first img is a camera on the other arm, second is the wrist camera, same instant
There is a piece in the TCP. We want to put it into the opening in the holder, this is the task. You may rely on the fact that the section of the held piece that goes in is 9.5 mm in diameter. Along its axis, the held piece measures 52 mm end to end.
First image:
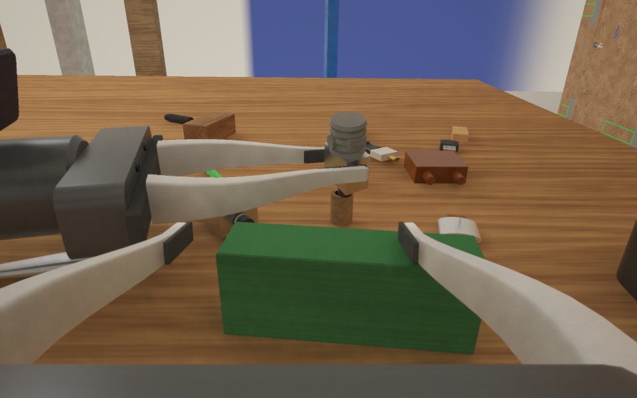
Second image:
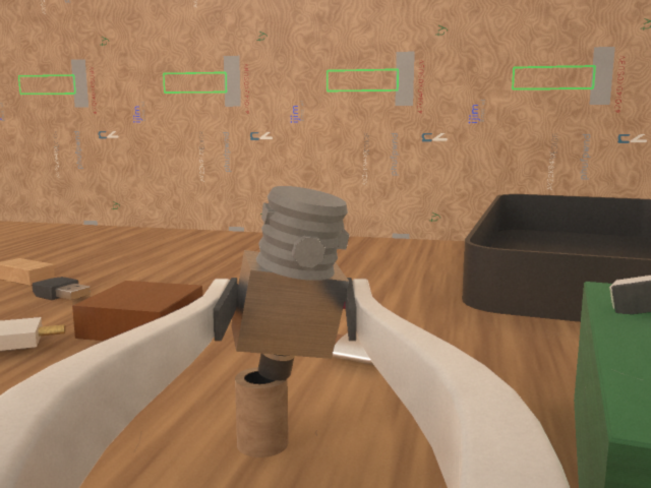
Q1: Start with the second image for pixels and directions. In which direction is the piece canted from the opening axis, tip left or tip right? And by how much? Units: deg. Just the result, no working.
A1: left, 11°

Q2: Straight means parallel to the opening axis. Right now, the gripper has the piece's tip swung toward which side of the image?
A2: Left

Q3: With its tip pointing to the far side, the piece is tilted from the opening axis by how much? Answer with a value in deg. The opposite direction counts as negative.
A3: 5

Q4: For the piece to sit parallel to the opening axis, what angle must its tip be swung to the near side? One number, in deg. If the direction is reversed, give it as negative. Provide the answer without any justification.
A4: 5

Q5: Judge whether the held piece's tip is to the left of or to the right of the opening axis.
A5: right
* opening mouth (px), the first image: (342, 192)
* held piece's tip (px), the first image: (345, 193)
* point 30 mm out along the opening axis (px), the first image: (344, 148)
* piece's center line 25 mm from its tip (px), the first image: (346, 159)
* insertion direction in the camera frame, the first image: [-0.01, 0.91, 0.42]
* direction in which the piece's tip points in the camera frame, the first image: [0.00, 0.80, 0.60]
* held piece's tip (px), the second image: (274, 372)
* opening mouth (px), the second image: (261, 377)
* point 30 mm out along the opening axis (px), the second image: (258, 273)
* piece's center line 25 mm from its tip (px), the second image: (290, 290)
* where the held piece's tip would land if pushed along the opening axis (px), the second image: (274, 376)
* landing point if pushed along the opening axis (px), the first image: (345, 195)
